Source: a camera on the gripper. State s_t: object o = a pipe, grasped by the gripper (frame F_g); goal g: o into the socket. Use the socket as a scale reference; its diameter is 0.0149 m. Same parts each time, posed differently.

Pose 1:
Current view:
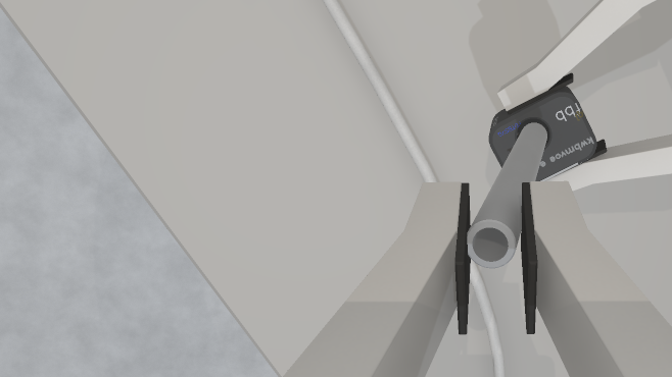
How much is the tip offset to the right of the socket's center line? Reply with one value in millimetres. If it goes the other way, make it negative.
0.0
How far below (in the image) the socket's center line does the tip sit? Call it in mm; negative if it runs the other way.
-1.9
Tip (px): [534, 136]

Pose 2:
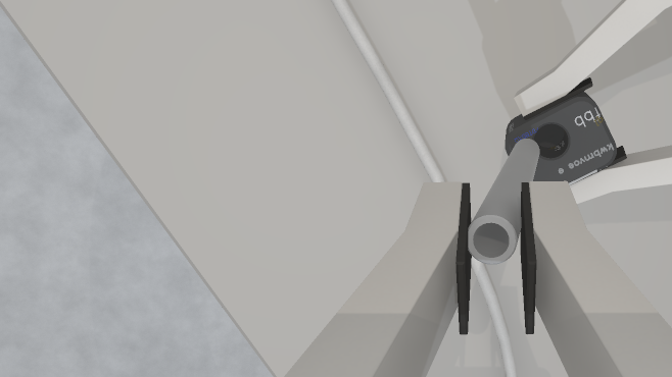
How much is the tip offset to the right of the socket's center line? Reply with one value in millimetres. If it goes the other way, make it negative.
-10.5
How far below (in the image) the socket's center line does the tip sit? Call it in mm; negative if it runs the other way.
4.2
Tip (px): [526, 151]

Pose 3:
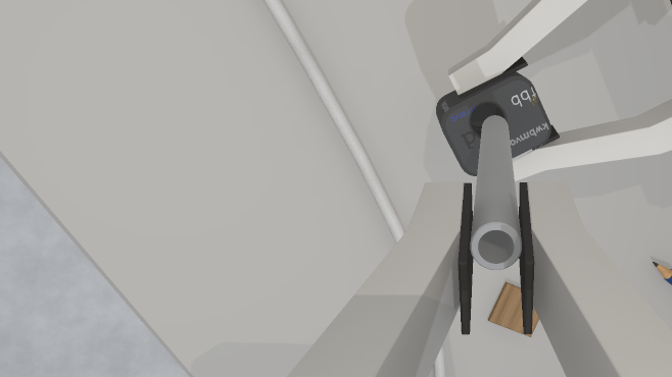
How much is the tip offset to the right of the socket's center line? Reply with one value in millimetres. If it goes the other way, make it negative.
2.8
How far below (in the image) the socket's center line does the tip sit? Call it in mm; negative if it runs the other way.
3.1
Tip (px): [495, 128]

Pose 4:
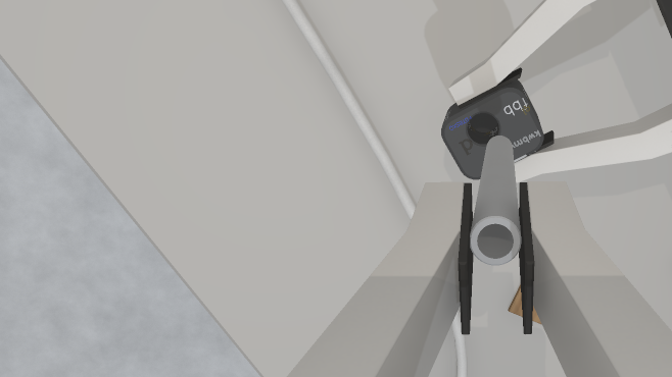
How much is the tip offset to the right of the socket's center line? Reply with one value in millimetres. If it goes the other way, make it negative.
7.4
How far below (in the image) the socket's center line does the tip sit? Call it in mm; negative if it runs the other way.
2.9
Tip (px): [499, 148]
